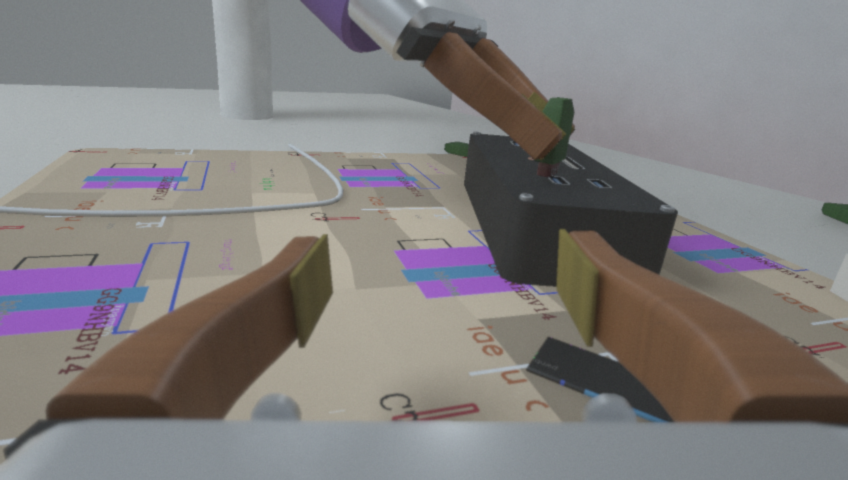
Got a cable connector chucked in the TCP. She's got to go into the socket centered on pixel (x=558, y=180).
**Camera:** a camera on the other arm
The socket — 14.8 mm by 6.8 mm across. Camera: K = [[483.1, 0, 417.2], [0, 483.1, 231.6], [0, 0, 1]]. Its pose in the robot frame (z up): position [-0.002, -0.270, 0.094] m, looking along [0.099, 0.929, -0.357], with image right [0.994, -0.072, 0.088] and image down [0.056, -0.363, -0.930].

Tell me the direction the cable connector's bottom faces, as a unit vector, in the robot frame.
[0.00, 0.00, -1.00]

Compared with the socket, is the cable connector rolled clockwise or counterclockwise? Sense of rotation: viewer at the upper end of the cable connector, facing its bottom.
clockwise

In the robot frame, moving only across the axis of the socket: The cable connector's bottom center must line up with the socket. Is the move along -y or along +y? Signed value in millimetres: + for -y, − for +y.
-4.0

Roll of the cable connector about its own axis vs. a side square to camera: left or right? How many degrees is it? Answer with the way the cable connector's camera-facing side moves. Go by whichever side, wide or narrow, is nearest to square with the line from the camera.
left, 17 degrees

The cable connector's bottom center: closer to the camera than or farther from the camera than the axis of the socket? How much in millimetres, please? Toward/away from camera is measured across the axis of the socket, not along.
Can't tell exactly from this view: probably between 15.0 mm closer and 5.0 mm closer. I'd look again from closer, or from another side.

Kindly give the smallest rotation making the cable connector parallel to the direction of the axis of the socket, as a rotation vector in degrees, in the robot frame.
[0, 0, 0]

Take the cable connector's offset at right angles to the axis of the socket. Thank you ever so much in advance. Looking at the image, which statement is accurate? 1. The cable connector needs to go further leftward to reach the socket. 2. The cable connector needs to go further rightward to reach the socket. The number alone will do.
2

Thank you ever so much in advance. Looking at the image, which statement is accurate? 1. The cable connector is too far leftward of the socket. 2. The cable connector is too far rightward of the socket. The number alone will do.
1

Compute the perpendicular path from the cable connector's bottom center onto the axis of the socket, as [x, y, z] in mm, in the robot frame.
[7.7, 4.0, 0.0]

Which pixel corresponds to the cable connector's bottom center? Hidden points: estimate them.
(547, 174)

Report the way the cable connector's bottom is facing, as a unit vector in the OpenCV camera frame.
[-0.09, 0.93, 0.36]

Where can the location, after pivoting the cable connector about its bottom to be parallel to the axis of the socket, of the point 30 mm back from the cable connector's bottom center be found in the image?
(558, 111)

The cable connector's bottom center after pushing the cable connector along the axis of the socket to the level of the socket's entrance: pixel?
(545, 181)

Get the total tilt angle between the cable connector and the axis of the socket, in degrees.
0 degrees
